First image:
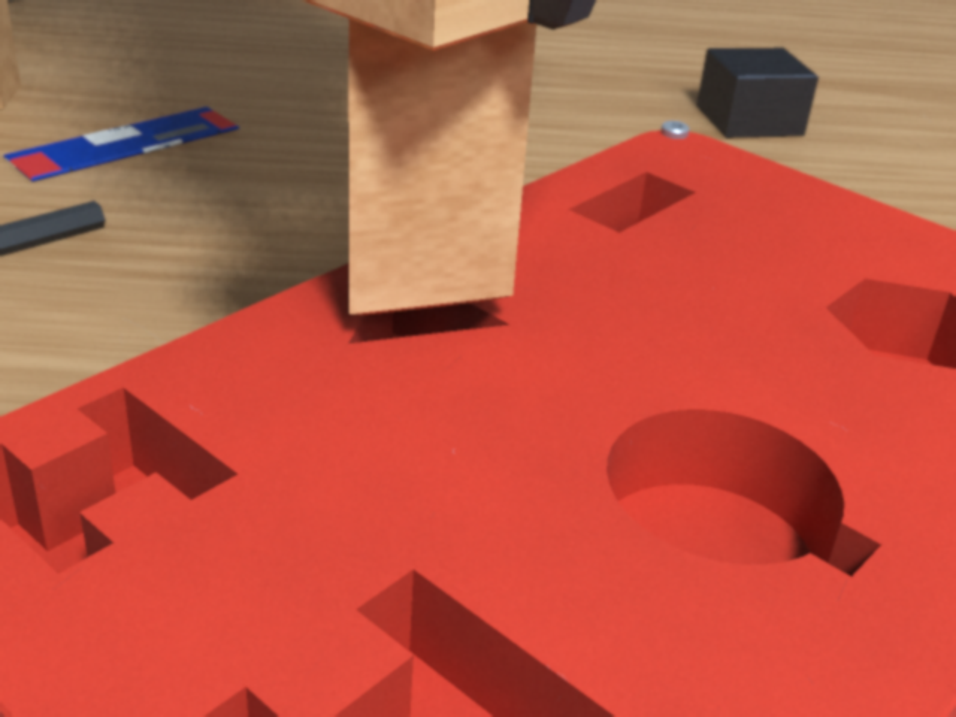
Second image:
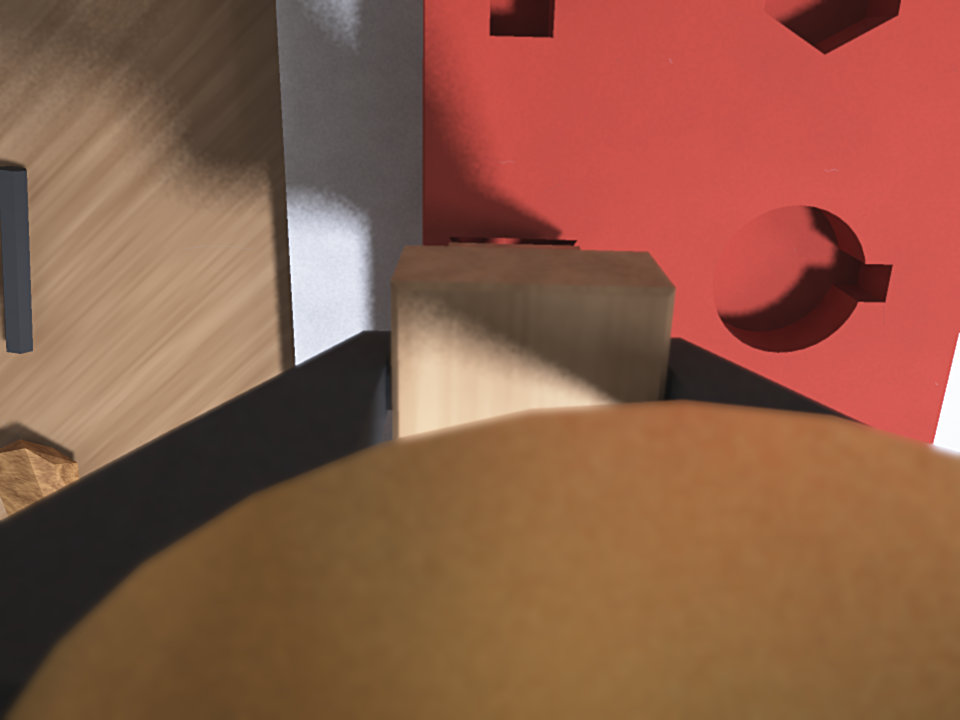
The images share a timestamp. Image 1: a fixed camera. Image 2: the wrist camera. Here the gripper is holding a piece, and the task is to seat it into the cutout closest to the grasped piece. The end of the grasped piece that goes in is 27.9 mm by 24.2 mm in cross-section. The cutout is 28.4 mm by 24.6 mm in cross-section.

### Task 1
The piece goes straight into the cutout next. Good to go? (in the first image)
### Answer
Yes. It's lined up and straight, so guide it straight in.
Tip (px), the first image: (419, 286)
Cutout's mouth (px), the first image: (418, 308)
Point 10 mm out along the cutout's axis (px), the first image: (420, 258)
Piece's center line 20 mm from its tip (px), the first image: (423, 179)
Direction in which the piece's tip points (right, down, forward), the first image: [-0.06, 0.83, 0.56]
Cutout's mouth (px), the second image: (511, 274)
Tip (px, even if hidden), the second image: (512, 279)
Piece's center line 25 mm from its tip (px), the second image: (516, 313)
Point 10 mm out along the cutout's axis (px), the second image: (513, 286)
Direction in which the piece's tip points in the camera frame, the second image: [0.01, -0.35, 0.94]
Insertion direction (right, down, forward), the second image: [0.00, -0.35, 0.94]
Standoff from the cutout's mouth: 0.005 m
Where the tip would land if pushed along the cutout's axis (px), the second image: (512, 274)
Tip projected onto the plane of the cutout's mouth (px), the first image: (418, 308)
